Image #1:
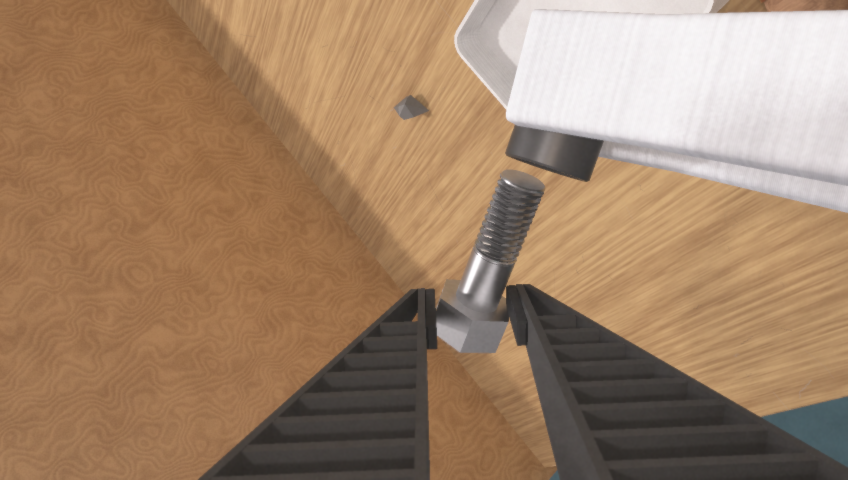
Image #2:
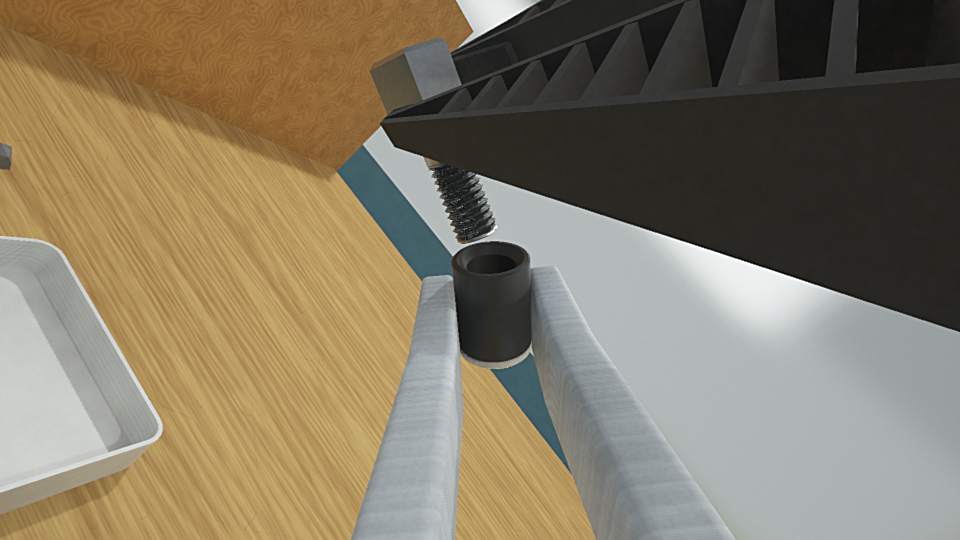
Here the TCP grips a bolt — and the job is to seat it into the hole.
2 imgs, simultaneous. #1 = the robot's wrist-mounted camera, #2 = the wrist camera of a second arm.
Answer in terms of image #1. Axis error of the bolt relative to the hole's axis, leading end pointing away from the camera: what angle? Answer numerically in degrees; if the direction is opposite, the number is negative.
-19.2

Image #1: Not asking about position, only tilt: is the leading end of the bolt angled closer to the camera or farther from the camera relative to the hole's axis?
closer

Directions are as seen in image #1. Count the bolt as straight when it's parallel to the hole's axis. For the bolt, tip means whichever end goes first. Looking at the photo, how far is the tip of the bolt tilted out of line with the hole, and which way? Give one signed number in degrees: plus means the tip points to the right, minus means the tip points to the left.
2.2°

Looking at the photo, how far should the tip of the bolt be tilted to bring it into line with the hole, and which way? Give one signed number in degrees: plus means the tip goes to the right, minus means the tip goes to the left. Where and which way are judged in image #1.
-2.2°

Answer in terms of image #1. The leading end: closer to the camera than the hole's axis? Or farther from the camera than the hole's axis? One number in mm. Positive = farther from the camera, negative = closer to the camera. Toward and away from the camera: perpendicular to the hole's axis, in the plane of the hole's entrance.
4.1

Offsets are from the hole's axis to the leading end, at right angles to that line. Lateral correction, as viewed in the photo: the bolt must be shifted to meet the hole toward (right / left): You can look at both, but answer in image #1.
Right

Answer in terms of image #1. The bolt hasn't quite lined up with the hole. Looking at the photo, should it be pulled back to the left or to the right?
It should be pulled back to the right.
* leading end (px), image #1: [523, 179]
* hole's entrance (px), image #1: [546, 168]
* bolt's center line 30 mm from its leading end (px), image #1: [476, 299]
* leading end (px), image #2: [477, 235]
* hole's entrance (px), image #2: [490, 257]
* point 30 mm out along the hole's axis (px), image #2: [482, 115]
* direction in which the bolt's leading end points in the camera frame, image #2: [0.35, 0.88, 0.31]
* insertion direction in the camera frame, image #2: [0.06, 0.88, 0.48]
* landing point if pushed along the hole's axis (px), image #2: [478, 248]
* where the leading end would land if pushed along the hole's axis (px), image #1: [529, 163]
